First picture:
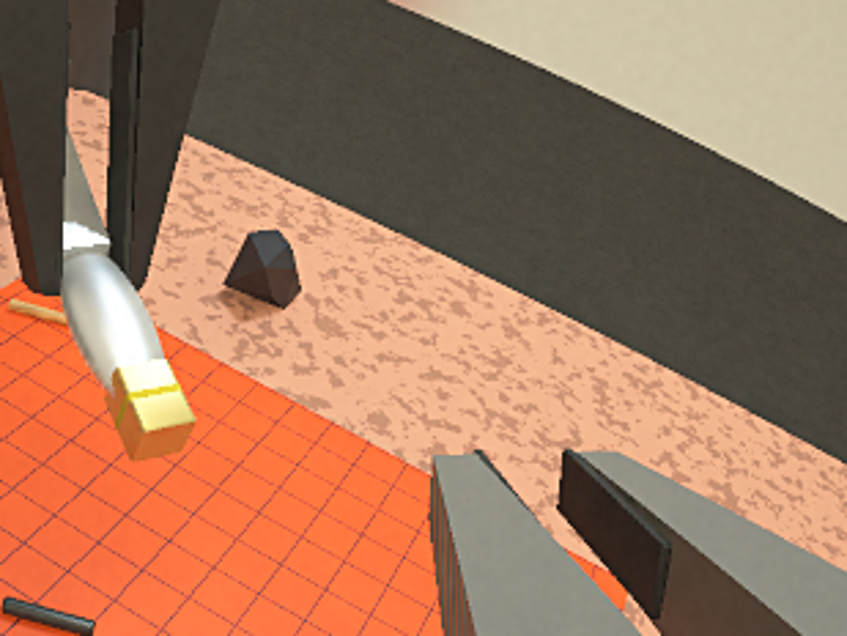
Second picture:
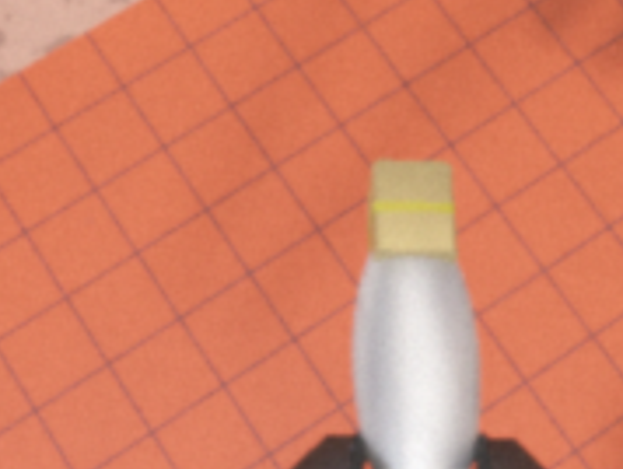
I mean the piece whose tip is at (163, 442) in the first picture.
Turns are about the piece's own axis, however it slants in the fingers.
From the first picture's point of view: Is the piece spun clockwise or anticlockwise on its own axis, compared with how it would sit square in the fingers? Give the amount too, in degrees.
anticlockwise, 6°
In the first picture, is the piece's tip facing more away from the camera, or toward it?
toward
